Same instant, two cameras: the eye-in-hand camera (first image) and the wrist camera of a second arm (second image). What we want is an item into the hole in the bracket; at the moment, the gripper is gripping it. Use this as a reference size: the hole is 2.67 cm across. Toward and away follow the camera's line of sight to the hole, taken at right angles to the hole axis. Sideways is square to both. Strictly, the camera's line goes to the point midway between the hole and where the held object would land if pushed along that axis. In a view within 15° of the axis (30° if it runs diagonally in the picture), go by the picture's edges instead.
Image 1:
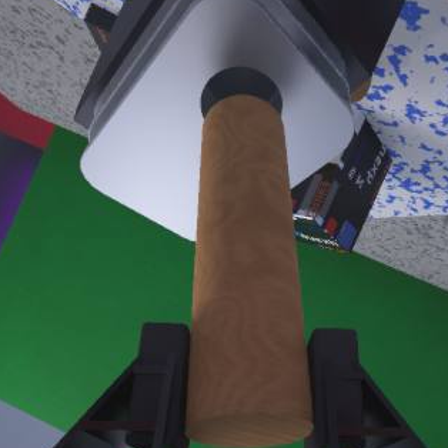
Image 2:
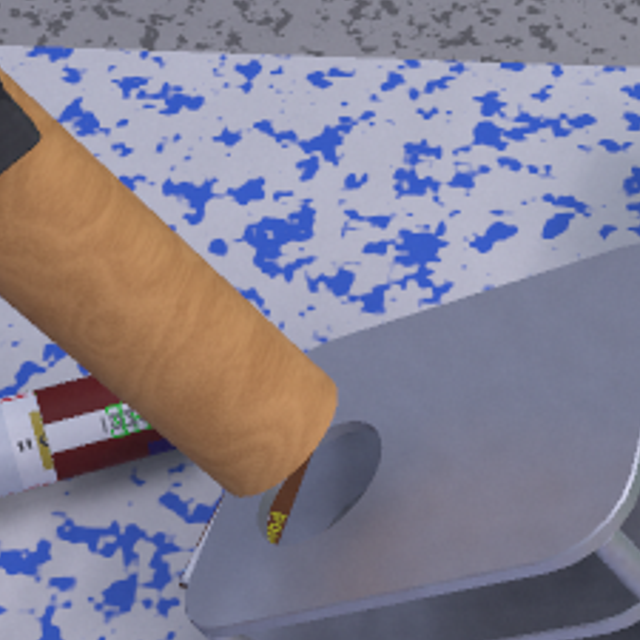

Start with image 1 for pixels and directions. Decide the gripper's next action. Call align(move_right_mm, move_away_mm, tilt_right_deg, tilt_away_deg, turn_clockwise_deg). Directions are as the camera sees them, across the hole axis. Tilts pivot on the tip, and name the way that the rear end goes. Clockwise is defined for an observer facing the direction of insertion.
align(-0.7, -0.8, -1, 3, 0)
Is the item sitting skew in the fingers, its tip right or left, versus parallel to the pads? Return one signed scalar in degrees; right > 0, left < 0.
-3
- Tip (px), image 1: (243, 135)
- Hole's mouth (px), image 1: (241, 108)
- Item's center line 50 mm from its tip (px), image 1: (246, 261)
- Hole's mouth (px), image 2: (318, 482)
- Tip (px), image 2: (279, 434)
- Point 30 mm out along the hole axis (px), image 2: (207, 370)
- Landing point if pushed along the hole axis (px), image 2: (321, 476)
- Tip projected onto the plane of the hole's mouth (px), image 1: (244, 110)
